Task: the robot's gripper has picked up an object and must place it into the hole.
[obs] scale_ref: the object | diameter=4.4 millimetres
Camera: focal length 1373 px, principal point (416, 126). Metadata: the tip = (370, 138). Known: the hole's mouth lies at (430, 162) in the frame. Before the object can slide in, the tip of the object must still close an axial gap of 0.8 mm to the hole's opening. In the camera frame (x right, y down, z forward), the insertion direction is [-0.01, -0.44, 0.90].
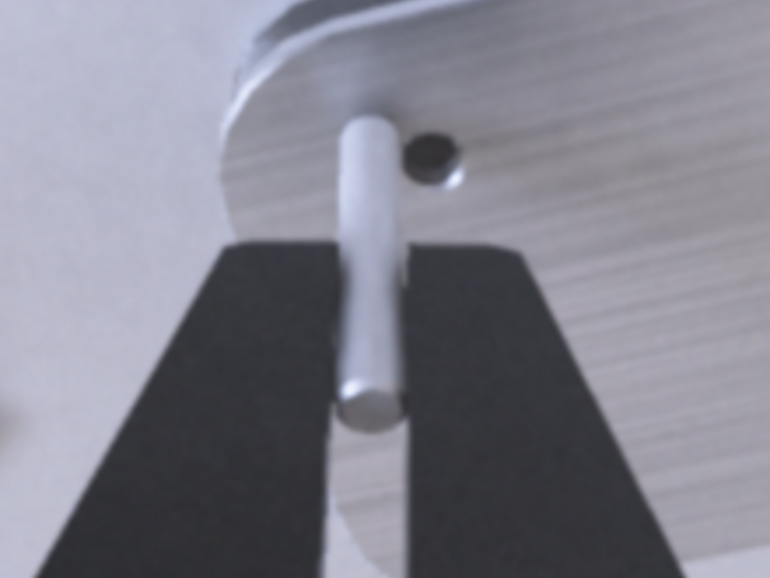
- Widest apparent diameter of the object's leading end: 46 px
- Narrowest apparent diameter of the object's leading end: 39 px
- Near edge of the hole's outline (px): (430, 136)
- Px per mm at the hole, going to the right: 12.9
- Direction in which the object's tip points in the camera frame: [-0.03, -0.53, 0.85]
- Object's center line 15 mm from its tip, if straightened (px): (366, 239)
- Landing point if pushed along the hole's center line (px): (370, 133)
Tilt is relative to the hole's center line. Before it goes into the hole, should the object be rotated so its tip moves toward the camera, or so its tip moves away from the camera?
It should be rotated so its tip moves away from the camera.
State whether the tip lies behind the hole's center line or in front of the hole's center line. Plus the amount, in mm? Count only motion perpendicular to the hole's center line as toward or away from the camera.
3 mm in front
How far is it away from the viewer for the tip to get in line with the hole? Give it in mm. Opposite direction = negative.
+3
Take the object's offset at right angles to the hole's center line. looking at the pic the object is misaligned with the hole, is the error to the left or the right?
to the left
